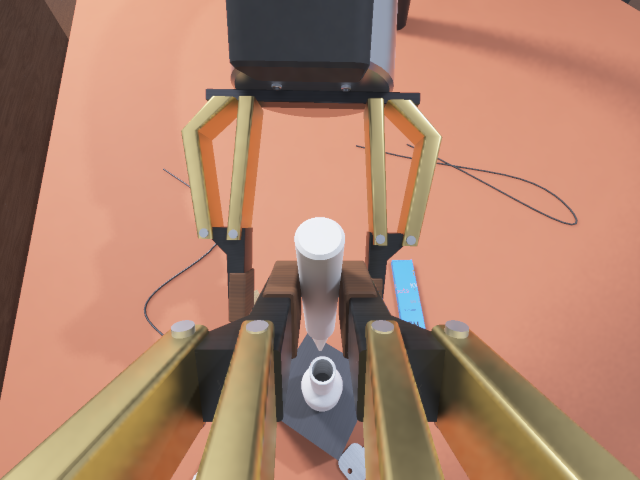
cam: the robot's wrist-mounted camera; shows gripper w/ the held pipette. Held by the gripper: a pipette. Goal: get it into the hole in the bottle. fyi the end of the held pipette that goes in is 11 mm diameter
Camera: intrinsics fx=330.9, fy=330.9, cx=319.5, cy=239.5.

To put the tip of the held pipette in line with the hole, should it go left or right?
Right
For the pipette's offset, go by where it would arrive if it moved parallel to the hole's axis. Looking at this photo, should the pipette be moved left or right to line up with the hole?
It should be moved right.
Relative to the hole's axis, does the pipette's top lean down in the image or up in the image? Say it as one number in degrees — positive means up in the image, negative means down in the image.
0
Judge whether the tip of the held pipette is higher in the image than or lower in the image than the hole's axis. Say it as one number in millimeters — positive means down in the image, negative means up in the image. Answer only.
-9.6
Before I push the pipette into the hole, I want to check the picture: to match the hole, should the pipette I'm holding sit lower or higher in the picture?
lower
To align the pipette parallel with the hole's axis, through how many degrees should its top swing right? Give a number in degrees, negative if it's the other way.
0
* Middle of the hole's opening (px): (322, 370)
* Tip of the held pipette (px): (320, 349)
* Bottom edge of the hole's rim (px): (322, 381)
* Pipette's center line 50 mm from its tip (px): (320, 319)
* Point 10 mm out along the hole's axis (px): (322, 366)
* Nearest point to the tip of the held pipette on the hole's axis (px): (322, 367)
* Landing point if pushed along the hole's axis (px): (320, 352)
